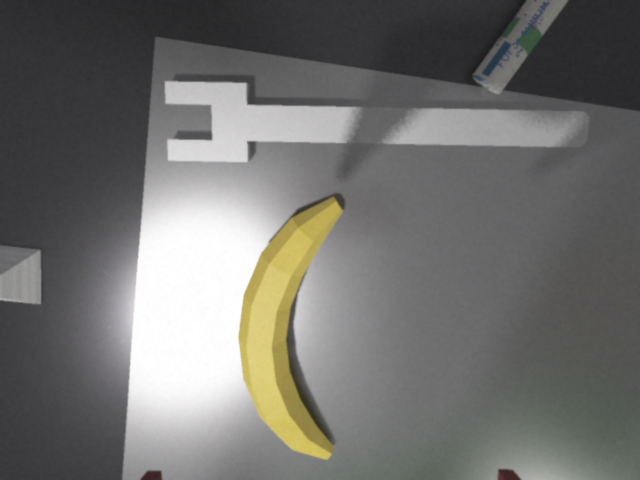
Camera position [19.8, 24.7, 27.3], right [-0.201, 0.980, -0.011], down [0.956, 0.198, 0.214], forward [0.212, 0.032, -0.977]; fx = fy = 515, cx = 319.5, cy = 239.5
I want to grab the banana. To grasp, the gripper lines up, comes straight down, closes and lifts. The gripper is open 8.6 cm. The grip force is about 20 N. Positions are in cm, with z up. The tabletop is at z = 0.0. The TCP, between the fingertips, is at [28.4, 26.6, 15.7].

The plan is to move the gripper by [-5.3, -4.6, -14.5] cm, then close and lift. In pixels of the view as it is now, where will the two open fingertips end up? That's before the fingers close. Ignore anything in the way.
[174, 183] and [344, 181]

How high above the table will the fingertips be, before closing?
1.2 cm

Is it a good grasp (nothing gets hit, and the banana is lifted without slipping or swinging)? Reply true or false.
false
